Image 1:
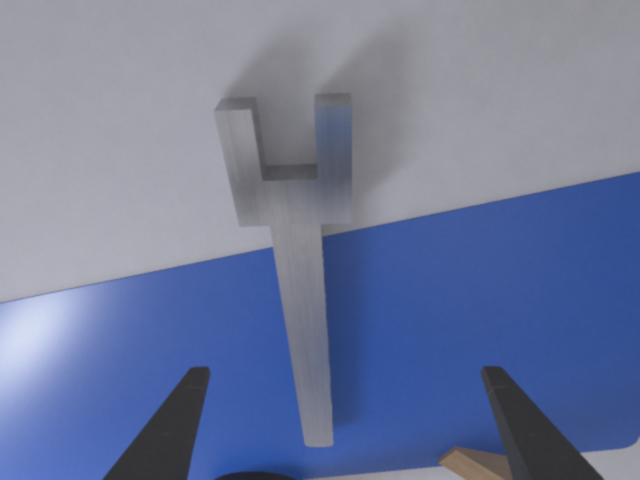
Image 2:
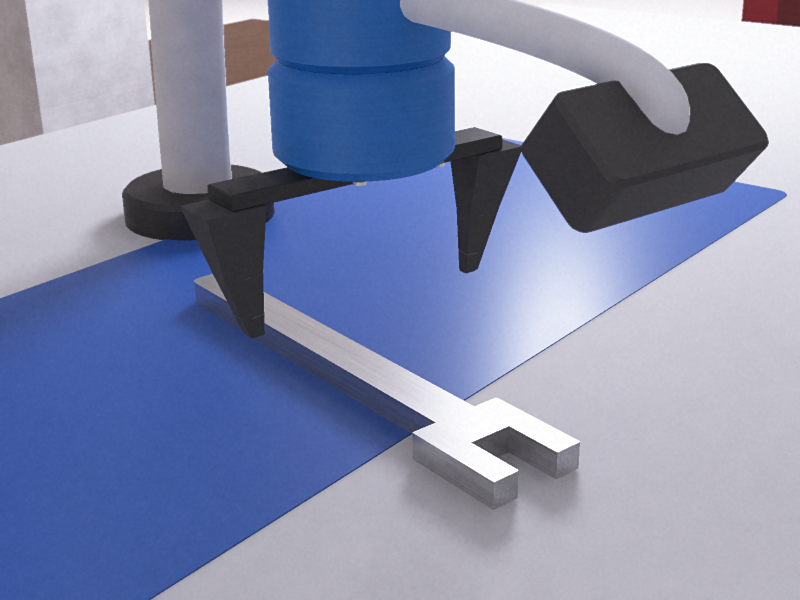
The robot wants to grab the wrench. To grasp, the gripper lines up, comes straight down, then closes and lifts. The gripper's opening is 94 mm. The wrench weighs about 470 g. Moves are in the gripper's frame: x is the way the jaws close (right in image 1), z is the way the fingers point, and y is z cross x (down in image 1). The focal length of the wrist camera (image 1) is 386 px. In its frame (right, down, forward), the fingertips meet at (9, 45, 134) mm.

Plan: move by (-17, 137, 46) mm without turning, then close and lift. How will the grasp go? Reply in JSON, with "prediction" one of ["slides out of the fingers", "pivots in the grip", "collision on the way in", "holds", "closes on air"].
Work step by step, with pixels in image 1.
Open fingertips: (240, 426) and (382, 426)
Their height above the table: 8 mm
Way in: clear.
The fingers overlap it by 4 mm from their tips.
Width at the pads: 19 mm
Once gripped, the pads press on it head-on.
Weight: about 470 g
Center of mass: (306, 318), 107 mm horizontally from the middle of where it's gripped
That's more twist than the pads can resist.
Answer: {"prediction": "pivots in the grip"}

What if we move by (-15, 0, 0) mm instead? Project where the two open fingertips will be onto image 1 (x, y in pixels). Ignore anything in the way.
(168, 369) and (438, 368)

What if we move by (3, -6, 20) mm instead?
(227, 312) and (477, 311)
